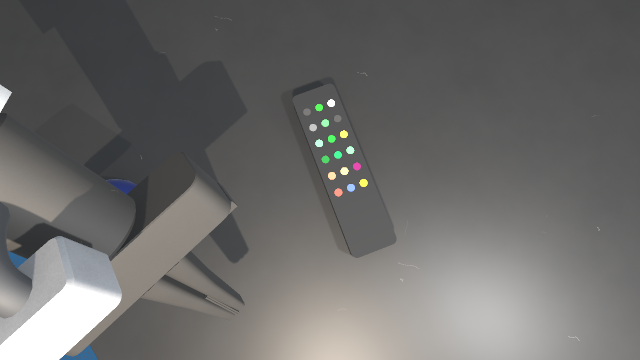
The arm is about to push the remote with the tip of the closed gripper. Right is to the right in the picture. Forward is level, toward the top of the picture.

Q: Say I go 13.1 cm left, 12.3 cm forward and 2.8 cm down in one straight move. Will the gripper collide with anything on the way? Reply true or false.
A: false
